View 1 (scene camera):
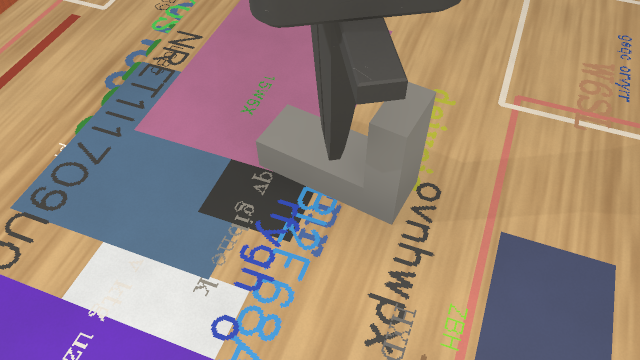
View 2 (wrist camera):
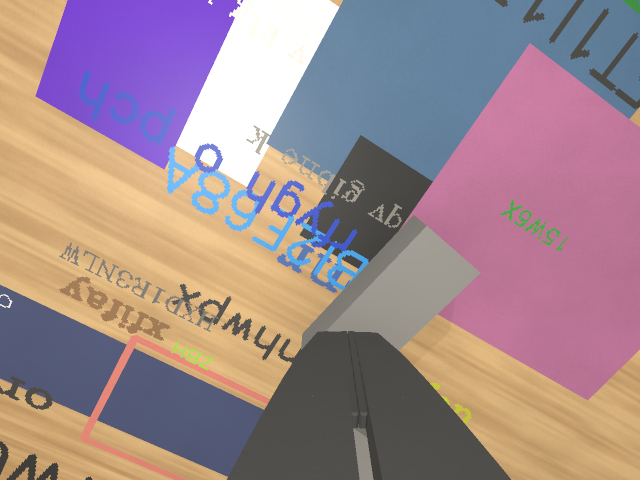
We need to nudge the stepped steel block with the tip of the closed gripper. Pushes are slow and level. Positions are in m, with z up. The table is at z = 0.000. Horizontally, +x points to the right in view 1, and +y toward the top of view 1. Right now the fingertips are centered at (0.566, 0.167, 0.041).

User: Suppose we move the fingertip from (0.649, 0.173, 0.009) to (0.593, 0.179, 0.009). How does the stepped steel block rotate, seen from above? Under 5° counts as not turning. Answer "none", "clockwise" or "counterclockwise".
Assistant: none
